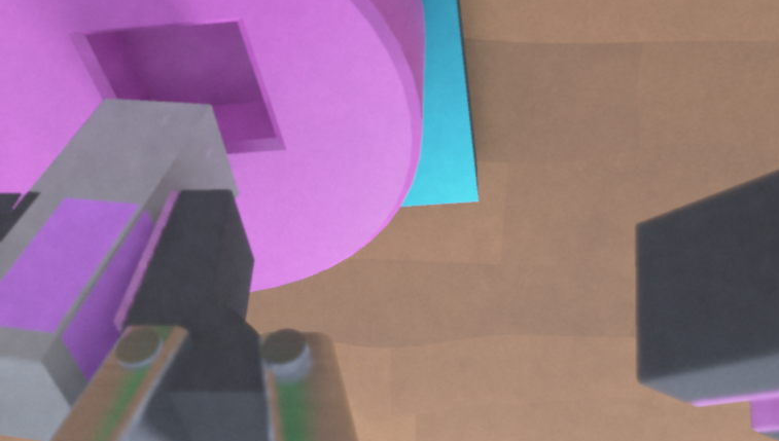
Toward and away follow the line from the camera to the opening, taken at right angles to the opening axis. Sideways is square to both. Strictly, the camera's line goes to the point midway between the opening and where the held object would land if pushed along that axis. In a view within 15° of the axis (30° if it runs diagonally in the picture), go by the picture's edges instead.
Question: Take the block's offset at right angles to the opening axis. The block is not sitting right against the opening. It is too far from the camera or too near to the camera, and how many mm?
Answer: Too far from the camera, by 6.3 mm.
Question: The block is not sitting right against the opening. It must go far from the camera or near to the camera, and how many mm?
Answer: Near to the camera, by 6.3 mm.
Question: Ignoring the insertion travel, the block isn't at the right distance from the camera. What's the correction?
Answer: Bring it closer to the camera.
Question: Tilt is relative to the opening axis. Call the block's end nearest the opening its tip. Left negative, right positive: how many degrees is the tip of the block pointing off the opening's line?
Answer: 11.6°
